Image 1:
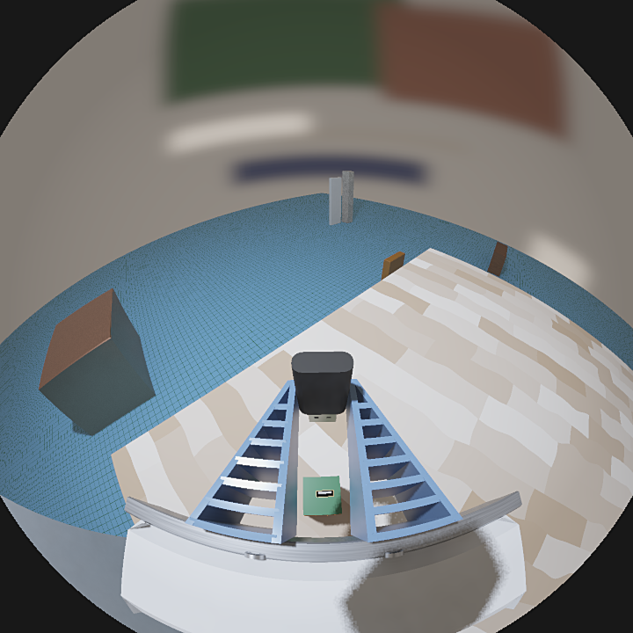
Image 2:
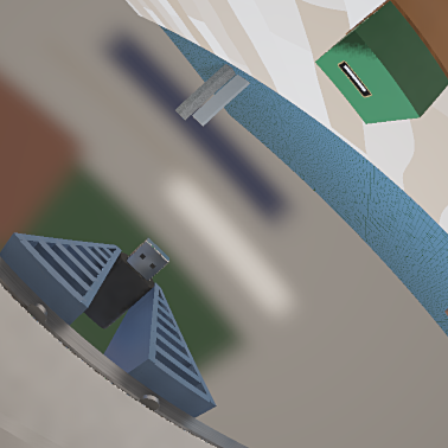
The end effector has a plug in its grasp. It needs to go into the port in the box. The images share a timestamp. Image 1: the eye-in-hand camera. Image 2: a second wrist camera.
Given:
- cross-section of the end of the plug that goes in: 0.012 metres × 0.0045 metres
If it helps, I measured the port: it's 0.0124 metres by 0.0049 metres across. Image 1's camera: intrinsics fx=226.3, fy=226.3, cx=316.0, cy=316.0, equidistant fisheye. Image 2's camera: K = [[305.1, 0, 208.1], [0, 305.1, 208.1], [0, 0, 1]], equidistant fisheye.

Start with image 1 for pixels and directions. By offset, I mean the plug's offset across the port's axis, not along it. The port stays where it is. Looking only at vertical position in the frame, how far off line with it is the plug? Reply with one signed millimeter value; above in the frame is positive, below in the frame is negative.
+26 mm

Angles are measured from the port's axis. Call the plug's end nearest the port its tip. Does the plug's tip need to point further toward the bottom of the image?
Yes

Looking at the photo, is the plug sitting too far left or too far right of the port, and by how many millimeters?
Too far left, 2 mm

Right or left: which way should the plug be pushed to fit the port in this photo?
It should be pushed to the right.
